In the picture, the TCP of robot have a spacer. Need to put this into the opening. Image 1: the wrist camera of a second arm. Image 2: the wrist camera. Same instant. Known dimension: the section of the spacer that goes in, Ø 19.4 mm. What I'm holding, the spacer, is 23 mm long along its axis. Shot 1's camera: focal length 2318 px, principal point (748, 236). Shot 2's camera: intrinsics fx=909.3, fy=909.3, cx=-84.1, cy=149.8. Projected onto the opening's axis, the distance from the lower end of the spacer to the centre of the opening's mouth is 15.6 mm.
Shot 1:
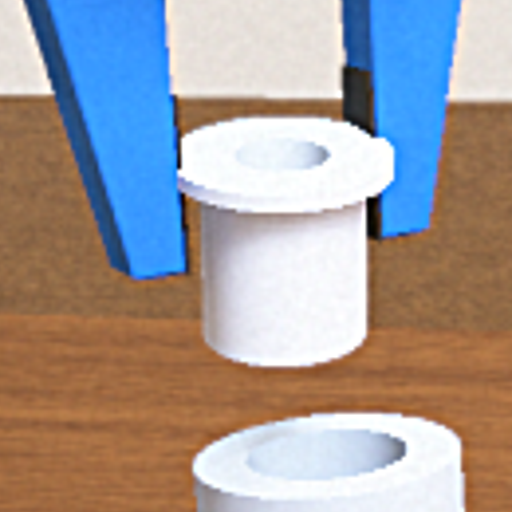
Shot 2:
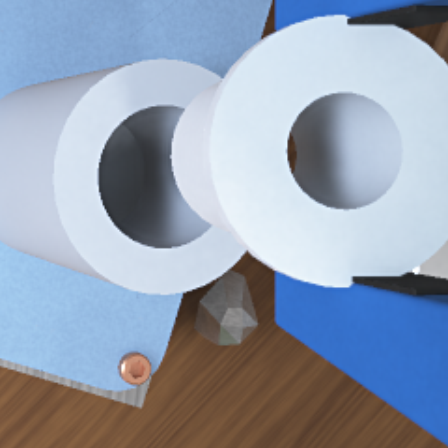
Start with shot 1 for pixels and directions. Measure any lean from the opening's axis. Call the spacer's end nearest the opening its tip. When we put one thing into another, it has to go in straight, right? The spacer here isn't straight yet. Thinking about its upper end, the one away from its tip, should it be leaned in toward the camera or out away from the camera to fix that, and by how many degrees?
Out away from the camera, 10 degrees.
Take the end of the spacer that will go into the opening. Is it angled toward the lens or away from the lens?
Away from the lens
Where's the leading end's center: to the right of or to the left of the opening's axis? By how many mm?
Left, 4.1 mm
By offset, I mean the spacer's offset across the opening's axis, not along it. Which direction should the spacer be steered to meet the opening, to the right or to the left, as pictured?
It should be steered to the right.
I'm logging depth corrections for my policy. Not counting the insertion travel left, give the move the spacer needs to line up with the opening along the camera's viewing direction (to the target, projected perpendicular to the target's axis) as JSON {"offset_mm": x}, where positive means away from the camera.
{"offset_mm": -1.7}
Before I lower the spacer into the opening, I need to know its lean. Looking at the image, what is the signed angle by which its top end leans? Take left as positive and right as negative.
-3°
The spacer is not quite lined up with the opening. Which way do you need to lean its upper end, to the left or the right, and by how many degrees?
To the left, 3°
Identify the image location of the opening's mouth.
(328, 454)
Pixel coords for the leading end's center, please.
(285, 331)
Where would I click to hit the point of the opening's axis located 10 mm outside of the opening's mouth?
(322, 376)
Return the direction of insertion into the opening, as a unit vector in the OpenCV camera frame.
[0.02, 0.97, 0.23]
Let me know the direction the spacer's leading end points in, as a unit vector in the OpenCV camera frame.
[-0.06, 0.92, 0.38]
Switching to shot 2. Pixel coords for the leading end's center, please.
(250, 155)
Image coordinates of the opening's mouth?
(165, 176)
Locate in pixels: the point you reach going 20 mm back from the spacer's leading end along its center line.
(329, 151)
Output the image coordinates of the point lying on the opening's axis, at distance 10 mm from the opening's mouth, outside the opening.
(202, 179)
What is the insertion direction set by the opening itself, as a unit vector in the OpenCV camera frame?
[-0.20, 0.00, 0.98]
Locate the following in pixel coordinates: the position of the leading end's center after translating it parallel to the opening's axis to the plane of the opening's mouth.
(186, 154)
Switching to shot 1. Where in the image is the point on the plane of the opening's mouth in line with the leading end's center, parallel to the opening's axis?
(293, 452)
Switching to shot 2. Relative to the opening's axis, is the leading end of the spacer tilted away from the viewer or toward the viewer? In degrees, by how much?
Away, 10°
